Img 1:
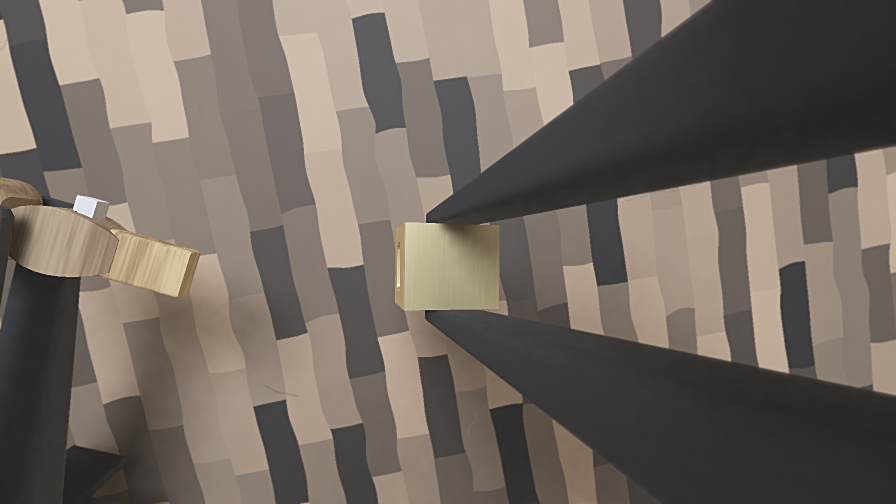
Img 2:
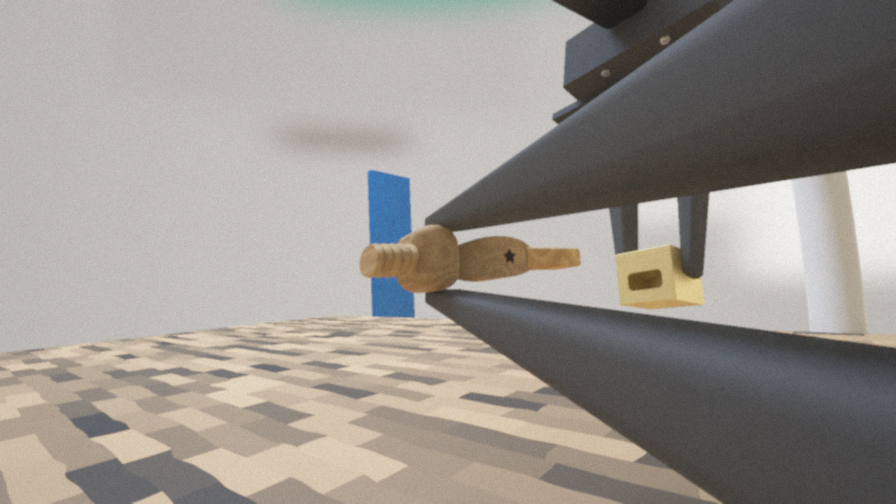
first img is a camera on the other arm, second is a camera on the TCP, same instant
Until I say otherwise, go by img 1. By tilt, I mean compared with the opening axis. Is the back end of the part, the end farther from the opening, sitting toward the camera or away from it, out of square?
Away from it

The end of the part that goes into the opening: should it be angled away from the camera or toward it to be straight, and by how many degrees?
Away from the camera, 6°

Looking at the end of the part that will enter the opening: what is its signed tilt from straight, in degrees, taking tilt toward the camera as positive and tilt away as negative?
6°

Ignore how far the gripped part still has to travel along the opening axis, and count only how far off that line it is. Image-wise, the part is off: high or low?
Low

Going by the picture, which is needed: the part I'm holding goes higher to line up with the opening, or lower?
higher

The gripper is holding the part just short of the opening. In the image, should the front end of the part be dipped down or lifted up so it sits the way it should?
up

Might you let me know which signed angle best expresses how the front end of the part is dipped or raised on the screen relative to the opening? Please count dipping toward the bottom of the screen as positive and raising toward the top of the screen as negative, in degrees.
+16°

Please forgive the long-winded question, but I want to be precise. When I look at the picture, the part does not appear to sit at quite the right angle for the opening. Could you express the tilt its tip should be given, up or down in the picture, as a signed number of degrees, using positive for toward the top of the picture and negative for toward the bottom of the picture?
+16°
